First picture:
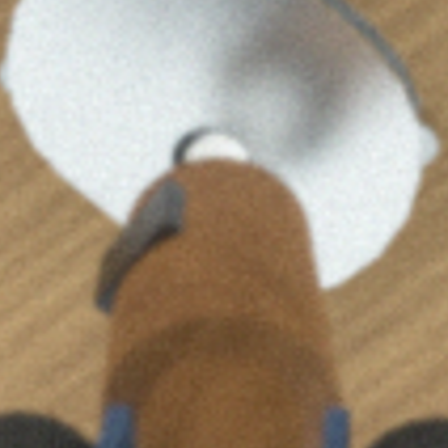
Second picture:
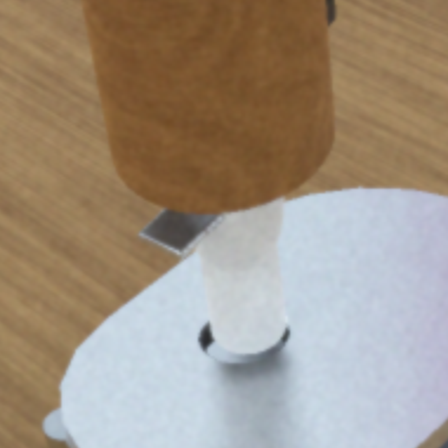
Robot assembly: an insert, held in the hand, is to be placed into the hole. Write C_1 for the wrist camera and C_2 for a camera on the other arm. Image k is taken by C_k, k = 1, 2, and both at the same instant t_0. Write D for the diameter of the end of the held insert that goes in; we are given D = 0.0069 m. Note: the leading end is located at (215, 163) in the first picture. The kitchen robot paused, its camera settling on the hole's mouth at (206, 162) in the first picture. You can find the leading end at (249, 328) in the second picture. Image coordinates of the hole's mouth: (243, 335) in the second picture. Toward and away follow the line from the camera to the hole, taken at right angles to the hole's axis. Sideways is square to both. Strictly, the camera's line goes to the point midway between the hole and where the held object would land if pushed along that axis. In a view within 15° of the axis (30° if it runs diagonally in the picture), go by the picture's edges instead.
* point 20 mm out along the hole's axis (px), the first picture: (172, 228)
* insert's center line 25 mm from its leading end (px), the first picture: (217, 255)
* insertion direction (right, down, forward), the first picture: [0.04, -0.52, 0.85]
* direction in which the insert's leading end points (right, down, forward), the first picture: [-0.13, -0.54, 0.83]
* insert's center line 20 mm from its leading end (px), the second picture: (226, 162)
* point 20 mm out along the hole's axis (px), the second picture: (223, 148)
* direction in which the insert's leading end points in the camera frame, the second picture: [0.16, 0.62, 0.77]
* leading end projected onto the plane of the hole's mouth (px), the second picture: (250, 343)
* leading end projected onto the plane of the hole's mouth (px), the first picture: (218, 157)

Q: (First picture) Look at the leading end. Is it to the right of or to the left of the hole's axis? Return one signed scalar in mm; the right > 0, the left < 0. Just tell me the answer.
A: 1

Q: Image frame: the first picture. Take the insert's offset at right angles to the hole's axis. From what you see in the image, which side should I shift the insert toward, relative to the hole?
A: The left

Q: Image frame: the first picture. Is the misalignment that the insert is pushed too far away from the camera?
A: No

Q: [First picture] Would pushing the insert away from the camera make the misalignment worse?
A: No

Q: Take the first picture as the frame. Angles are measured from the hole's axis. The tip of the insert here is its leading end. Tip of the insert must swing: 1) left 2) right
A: 2

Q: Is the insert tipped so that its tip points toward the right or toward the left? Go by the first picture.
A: Its tip points toward the left.
